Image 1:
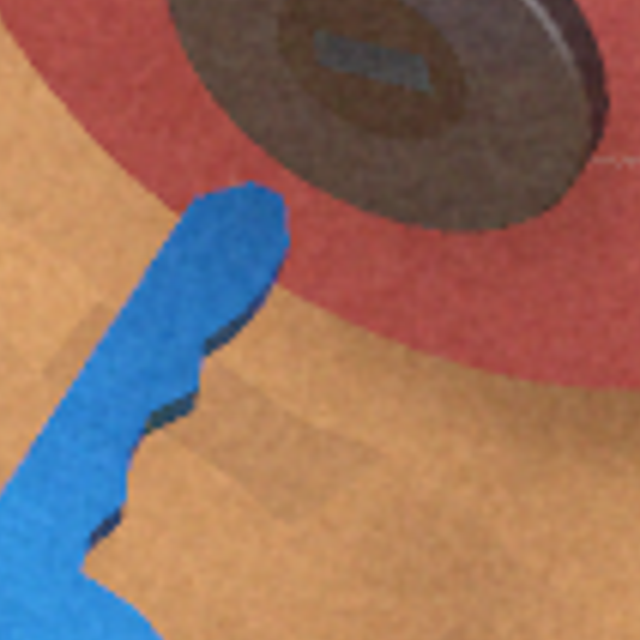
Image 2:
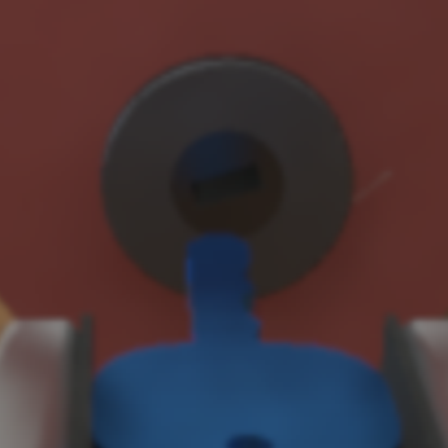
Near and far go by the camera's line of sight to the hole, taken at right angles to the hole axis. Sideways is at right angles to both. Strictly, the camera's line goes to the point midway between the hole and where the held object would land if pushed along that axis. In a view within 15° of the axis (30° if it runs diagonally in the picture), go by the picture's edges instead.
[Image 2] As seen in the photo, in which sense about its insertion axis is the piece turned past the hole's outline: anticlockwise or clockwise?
clockwise

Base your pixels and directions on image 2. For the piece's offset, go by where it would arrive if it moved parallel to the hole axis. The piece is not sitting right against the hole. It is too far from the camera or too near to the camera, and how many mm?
Too far from the camera, by 3 mm.

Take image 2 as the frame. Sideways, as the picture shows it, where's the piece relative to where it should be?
Too far left

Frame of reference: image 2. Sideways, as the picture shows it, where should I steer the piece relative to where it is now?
Further right
